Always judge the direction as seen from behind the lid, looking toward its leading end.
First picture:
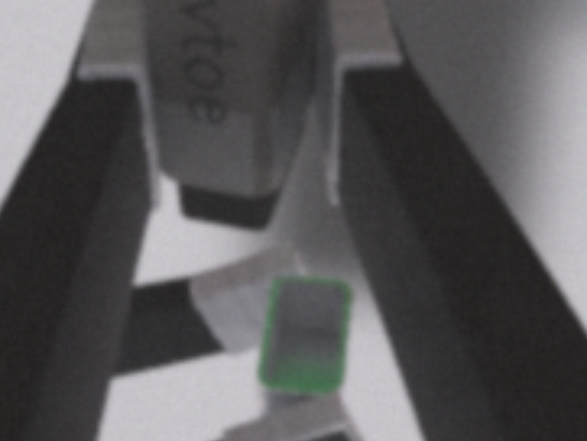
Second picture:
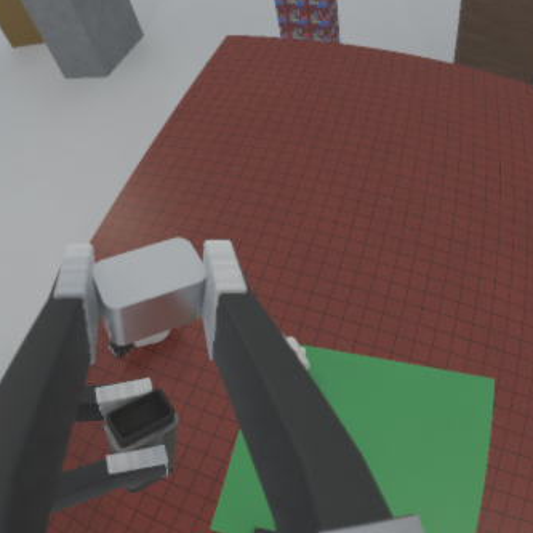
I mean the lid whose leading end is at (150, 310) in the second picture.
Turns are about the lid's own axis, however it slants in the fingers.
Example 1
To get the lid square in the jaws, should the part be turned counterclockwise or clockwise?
clockwise
